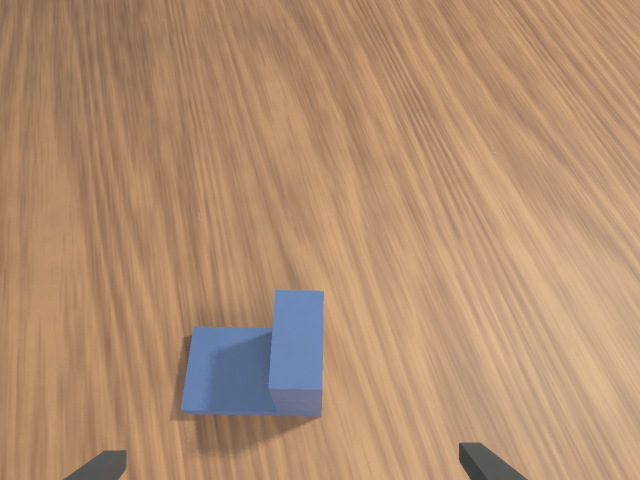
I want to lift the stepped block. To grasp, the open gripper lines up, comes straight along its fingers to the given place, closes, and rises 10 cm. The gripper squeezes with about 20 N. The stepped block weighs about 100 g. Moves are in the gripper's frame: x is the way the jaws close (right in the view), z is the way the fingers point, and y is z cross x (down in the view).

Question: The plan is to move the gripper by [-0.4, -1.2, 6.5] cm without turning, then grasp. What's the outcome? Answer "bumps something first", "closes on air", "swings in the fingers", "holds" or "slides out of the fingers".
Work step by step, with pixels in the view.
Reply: Open fingertips: [173, 363] and [404, 359]
Their height above the table: 7.8 cm
Way in: clear.
Between the pads: nothing. They close 0.9 cm short of it.
Answer: closes on air

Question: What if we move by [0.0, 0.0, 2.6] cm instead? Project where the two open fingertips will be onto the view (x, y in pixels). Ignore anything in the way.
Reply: [154, 425] and [437, 419]

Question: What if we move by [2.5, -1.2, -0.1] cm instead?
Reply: [207, 417] and [539, 409]

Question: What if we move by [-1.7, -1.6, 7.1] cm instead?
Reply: [148, 352] and [374, 347]

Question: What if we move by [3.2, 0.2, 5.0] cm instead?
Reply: [251, 405] and [498, 400]
